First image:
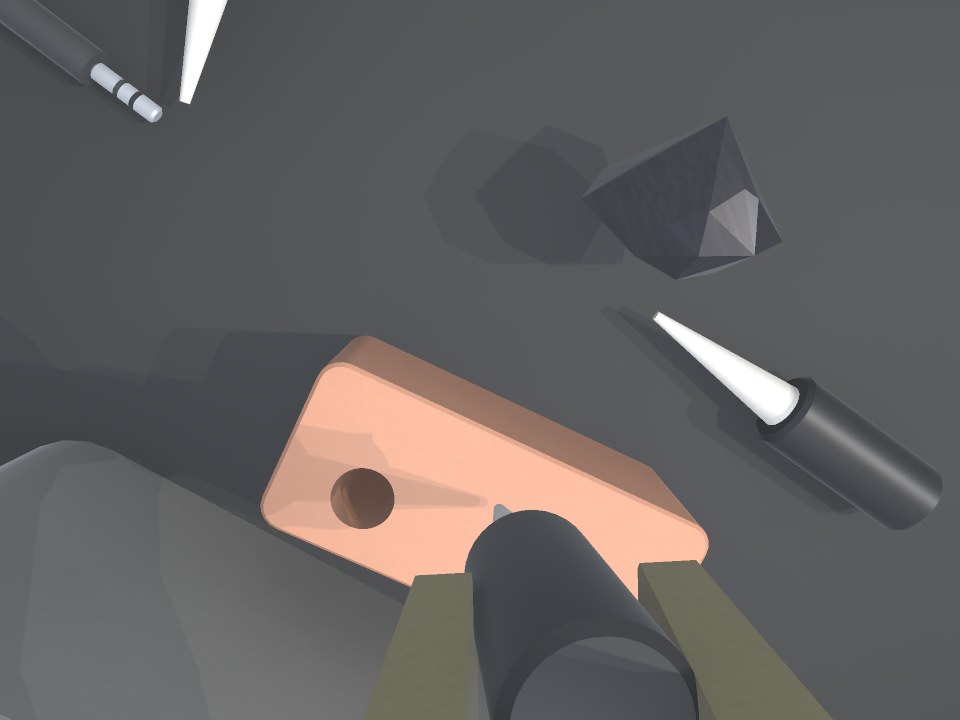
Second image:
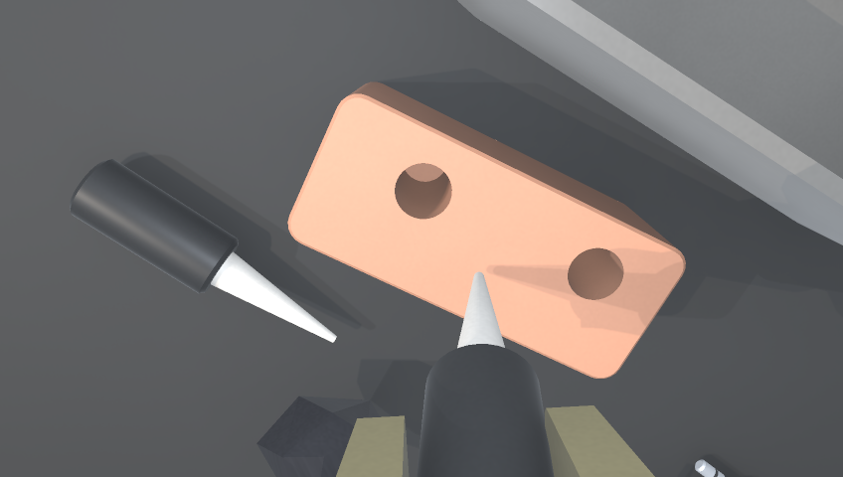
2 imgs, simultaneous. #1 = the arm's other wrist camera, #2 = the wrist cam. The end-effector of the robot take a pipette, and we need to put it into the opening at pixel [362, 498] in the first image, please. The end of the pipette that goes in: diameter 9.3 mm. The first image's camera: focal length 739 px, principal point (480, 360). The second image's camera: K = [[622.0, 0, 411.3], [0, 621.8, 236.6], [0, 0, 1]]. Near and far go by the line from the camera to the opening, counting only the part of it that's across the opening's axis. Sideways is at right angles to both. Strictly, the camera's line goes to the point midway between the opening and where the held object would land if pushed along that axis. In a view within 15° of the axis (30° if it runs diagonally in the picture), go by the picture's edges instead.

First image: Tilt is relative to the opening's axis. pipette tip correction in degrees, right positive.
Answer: 2
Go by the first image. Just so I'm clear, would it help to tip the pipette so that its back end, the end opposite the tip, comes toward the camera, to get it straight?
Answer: No
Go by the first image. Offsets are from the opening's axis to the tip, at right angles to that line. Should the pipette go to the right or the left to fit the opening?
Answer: It should go to the left.
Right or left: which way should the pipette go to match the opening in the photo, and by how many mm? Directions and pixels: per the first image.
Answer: Left, 22.6 mm
